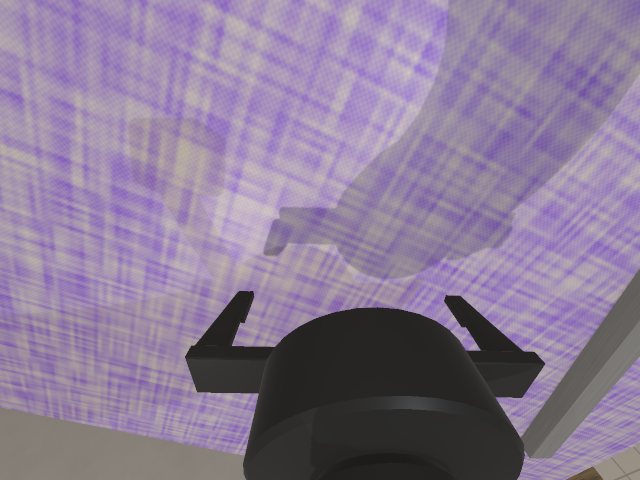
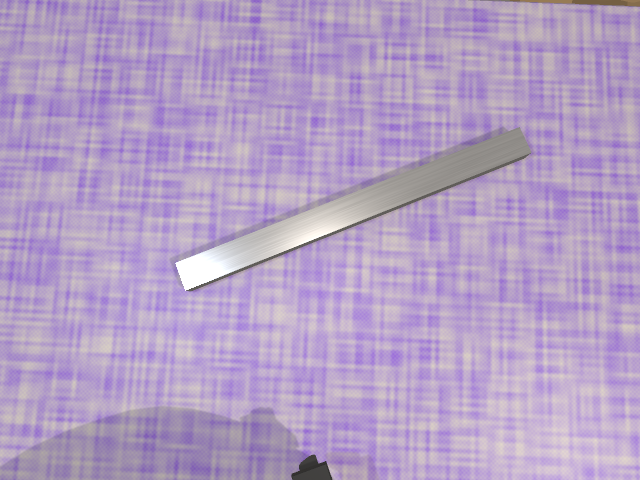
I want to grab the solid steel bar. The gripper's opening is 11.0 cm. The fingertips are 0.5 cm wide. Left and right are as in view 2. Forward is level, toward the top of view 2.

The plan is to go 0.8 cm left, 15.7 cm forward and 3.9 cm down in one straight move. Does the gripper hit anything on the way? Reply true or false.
true
